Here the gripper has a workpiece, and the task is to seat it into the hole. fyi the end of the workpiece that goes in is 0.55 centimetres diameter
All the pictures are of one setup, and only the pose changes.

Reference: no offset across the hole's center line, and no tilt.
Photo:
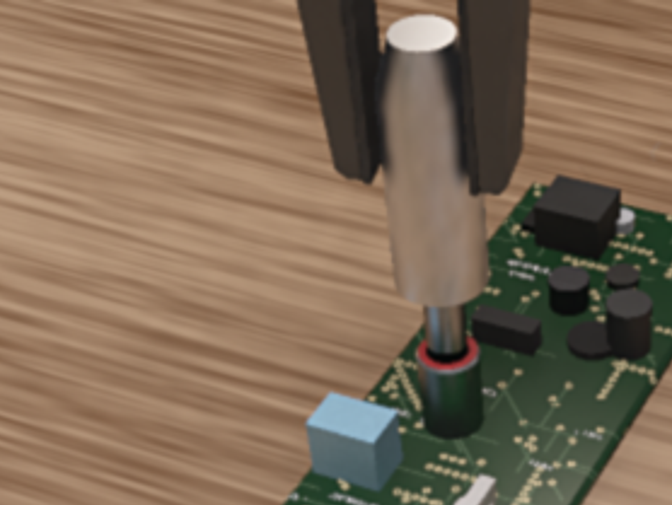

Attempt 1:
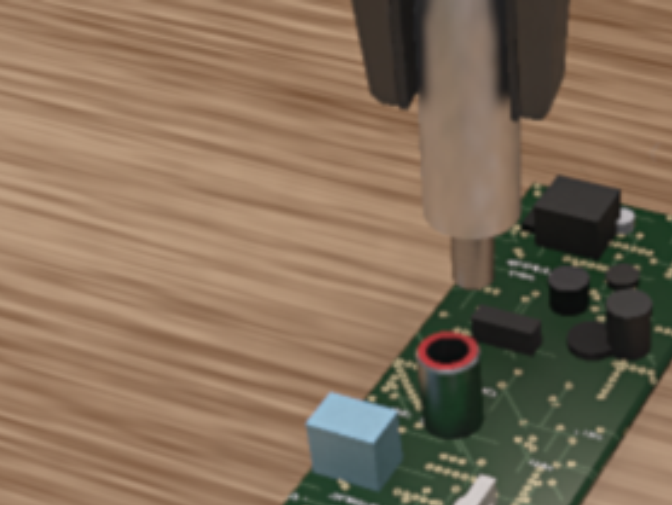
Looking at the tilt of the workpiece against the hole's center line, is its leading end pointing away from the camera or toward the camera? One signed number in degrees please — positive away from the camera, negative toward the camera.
+1
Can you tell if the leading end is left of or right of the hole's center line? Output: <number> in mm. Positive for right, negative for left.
+4.0
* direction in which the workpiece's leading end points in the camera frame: [-0.01, 0.69, 0.72]
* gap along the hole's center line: 11.2 mm

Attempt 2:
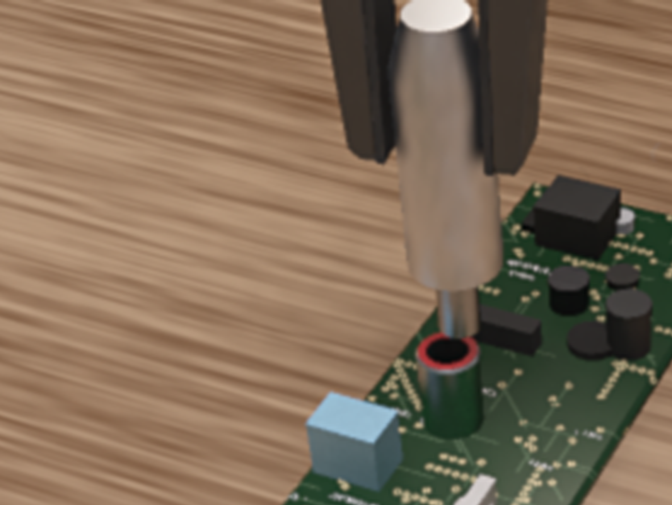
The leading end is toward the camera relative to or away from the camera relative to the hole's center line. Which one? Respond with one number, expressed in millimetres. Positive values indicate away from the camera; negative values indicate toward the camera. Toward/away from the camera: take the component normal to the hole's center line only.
-0.6
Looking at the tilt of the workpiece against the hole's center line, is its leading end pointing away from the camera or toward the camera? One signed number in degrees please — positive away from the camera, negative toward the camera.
0
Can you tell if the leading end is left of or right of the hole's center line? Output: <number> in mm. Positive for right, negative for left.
+1.9
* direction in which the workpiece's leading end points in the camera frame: [0.03, 0.69, 0.72]
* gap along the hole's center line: 3.8 mm

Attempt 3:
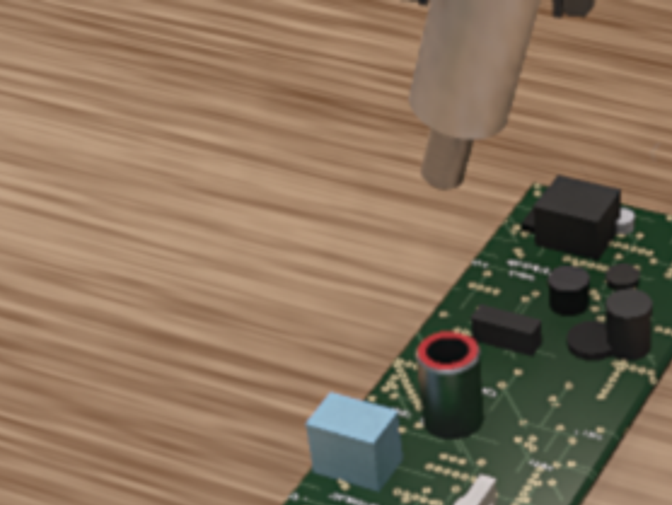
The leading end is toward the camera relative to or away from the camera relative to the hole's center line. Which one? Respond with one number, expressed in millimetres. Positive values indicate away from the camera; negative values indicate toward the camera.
+2.9
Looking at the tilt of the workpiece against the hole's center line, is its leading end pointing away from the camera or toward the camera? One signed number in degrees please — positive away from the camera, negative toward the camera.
+4
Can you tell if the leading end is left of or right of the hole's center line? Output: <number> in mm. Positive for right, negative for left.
+0.9
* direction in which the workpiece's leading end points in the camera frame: [-0.24, 0.64, 0.73]
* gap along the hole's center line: 24.6 mm
